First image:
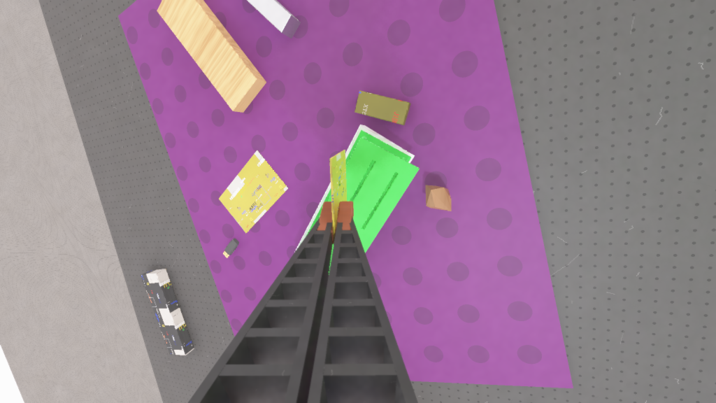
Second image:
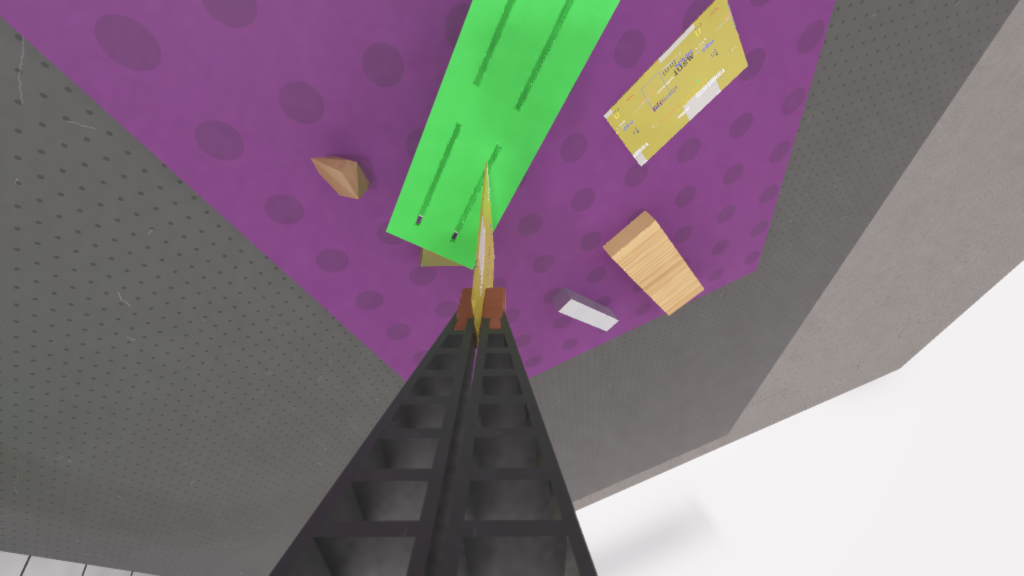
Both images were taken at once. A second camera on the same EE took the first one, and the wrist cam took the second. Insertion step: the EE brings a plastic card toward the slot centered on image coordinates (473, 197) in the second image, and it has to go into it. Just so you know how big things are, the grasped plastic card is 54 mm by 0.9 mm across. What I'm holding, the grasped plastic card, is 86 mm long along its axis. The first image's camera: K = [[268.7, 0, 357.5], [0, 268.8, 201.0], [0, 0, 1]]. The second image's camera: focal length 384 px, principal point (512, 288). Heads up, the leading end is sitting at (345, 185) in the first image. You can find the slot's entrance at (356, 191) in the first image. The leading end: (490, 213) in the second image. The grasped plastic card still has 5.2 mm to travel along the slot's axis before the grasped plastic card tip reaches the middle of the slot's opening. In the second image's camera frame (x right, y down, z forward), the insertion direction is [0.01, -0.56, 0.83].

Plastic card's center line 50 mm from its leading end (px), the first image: (340, 201)
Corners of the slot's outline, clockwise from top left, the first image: (372, 160), (375, 162), (342, 219), (340, 218)
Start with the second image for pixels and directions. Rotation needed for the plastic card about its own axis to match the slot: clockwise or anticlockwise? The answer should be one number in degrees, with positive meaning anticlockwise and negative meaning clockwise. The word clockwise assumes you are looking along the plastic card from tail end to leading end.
-29.2
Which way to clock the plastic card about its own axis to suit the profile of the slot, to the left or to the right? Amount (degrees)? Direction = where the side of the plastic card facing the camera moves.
Right, 29.2 degrees
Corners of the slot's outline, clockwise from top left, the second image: (496, 145), (500, 148), (454, 241), (450, 240)
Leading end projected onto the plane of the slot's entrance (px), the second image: (490, 209)
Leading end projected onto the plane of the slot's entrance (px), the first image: (346, 183)
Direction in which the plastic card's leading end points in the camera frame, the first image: [0.02, -0.23, 0.97]
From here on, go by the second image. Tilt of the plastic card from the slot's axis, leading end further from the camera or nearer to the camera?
Nearer
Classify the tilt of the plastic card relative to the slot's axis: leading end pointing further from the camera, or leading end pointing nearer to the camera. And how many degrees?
Nearer, 9.7 degrees
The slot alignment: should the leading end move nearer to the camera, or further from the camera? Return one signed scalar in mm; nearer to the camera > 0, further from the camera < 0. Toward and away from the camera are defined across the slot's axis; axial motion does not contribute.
+5
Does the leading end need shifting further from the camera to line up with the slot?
No
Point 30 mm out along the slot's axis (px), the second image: (467, 222)
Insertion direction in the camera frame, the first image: [0.01, -0.40, 0.92]
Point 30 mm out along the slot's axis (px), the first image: (356, 207)
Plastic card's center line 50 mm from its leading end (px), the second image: (485, 283)
